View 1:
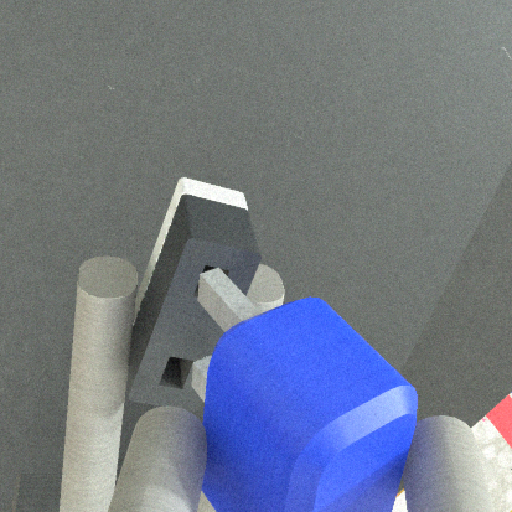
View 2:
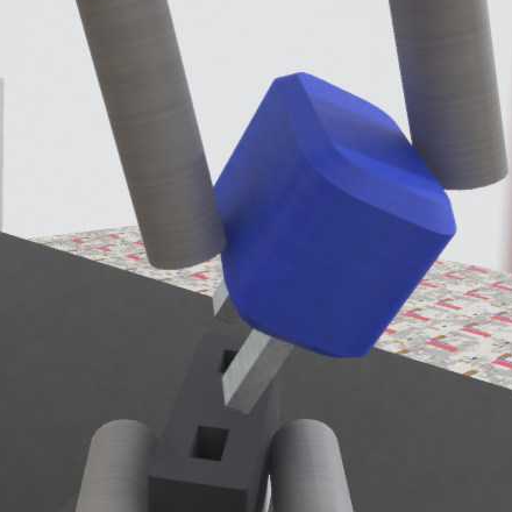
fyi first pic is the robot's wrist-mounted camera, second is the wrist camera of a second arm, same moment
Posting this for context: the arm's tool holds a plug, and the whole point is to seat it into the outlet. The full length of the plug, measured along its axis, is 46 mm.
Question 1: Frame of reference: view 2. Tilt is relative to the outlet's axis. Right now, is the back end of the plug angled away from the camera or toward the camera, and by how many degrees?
Toward the camera, 4.7 degrees
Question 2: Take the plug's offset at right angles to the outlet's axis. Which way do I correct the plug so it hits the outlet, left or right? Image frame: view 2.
left
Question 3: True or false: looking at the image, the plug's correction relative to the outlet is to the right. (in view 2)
False
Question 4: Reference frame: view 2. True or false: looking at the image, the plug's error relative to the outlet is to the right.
True
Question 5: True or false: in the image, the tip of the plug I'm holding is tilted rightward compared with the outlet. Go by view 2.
False
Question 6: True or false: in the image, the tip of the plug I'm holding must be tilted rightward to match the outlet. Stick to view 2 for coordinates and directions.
True
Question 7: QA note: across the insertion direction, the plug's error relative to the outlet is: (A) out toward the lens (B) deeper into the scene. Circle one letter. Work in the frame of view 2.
B
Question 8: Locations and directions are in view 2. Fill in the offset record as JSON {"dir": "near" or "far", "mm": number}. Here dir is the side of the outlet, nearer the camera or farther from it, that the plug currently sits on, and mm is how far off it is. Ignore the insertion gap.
{"dir": "far", "mm": 5}
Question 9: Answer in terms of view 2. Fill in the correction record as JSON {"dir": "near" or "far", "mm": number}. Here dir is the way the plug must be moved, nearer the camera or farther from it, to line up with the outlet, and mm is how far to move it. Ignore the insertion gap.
{"dir": "near", "mm": 5}
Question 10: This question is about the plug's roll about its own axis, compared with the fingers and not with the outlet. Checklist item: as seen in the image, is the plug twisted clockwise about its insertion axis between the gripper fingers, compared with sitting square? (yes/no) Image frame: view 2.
Yes
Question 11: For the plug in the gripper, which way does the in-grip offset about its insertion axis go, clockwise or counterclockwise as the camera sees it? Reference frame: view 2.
clockwise
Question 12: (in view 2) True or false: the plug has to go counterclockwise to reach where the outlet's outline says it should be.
False.
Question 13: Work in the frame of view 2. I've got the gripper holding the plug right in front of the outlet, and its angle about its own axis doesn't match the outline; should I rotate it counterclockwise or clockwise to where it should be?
Rotate it 17.7° clockwise.
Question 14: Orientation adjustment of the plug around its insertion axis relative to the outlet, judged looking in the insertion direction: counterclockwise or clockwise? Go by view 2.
clockwise
